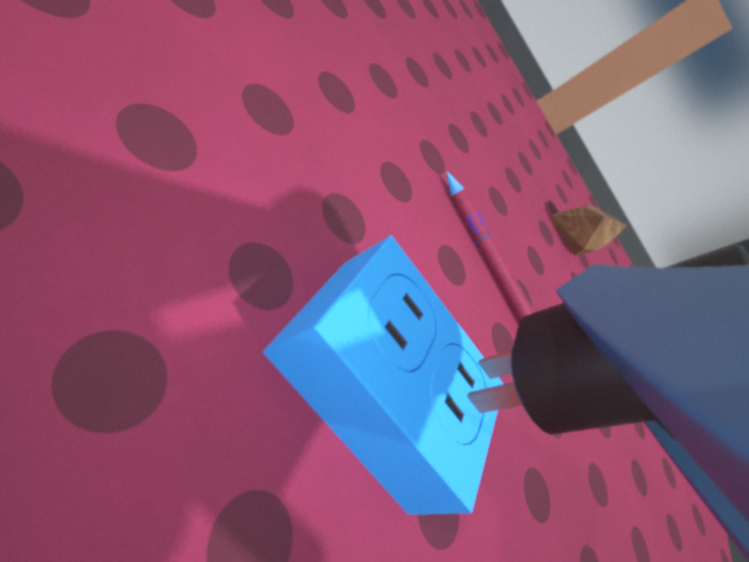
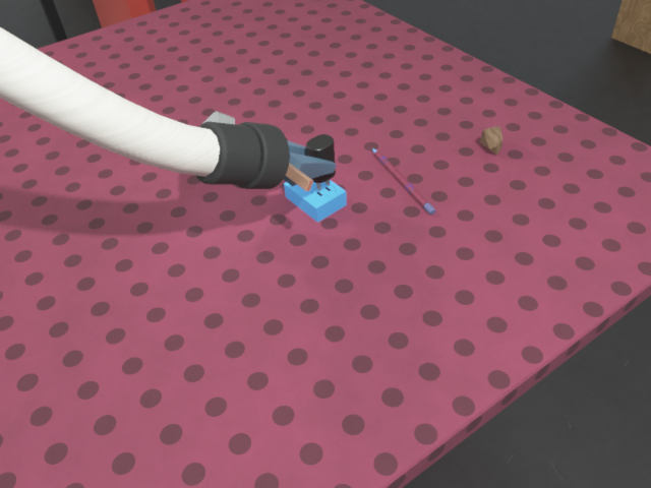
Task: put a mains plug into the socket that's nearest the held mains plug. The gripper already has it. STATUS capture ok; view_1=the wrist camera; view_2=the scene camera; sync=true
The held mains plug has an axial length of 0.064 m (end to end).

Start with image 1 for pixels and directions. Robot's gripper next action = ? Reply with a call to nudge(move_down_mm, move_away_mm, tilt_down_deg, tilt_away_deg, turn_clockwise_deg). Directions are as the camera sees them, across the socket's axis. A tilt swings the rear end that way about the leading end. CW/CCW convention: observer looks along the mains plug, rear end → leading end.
nudge(0.2, 0.3, 0, 0, 0)
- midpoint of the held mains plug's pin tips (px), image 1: (478, 385)
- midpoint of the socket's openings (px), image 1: (460, 391)
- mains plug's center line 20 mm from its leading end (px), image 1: (547, 369)
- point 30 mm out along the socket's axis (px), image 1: (563, 365)
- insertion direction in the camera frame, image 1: [-0.69, 0.37, 0.62]
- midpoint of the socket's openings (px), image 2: (323, 191)
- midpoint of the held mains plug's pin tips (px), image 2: (323, 187)
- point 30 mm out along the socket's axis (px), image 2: (322, 171)
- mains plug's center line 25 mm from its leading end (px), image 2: (322, 170)
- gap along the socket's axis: 6 mm
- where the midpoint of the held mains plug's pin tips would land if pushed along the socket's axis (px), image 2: (323, 191)
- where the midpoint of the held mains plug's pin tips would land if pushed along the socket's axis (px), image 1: (459, 390)
